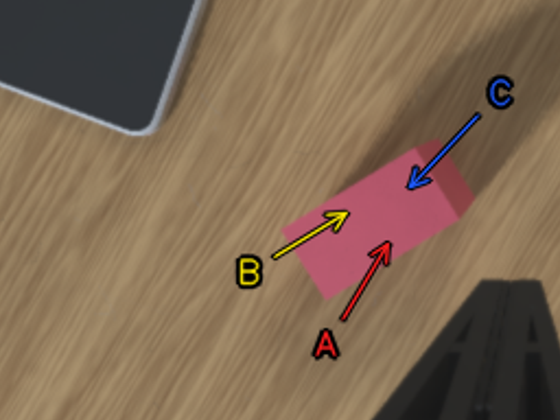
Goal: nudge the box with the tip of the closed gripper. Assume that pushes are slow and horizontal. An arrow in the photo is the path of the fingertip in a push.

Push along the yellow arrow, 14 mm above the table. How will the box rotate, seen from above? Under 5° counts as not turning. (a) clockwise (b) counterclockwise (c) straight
a
